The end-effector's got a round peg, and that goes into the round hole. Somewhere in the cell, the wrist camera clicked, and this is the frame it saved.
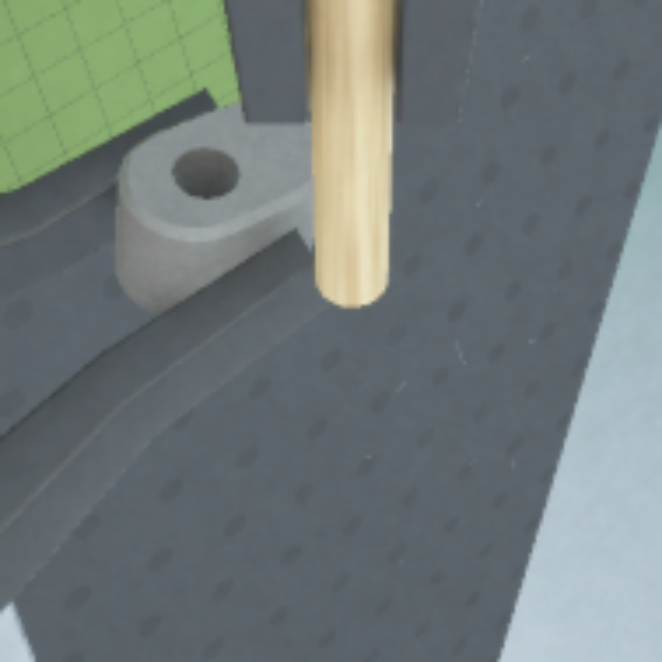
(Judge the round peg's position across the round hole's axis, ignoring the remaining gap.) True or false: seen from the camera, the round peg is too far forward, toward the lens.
True

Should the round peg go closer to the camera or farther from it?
Farther

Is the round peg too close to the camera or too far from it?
Too close

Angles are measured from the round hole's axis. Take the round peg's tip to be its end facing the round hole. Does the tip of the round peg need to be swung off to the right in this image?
No.

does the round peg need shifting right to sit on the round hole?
no
